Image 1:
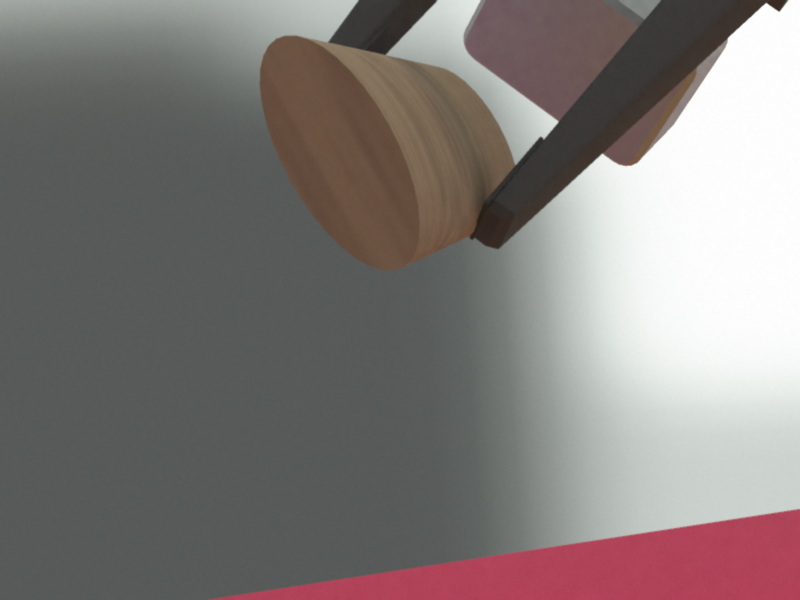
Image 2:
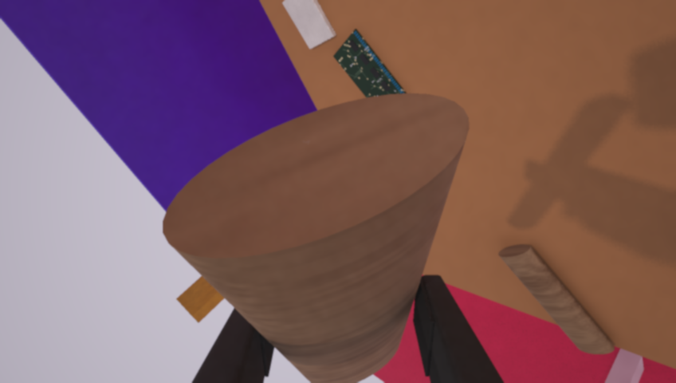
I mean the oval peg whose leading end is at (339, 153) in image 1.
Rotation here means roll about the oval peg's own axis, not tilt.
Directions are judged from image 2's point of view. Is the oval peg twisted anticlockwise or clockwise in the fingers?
anticlockwise
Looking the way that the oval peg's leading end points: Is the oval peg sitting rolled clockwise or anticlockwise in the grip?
anticlockwise
